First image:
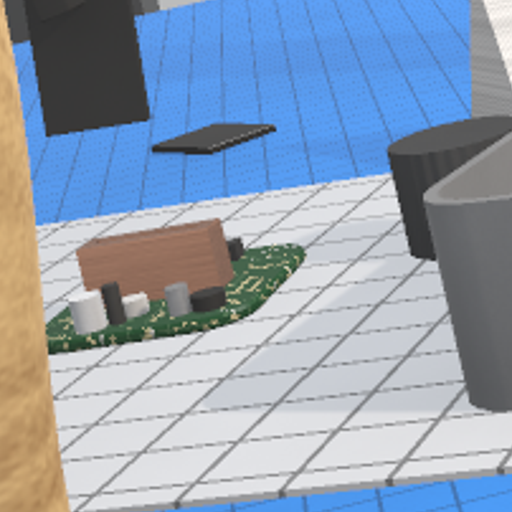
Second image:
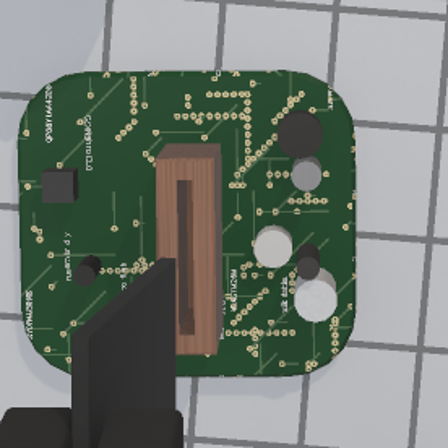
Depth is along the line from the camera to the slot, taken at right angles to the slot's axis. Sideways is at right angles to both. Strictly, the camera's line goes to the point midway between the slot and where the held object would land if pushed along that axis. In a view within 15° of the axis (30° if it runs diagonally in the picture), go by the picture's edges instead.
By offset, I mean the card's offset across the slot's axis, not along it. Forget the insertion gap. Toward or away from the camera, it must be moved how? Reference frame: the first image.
Toward the camera
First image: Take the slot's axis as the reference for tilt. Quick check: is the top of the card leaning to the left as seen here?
No.
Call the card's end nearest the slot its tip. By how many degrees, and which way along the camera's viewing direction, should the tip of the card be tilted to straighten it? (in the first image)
8° away from the camera
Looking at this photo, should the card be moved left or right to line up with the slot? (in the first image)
It should be moved right.
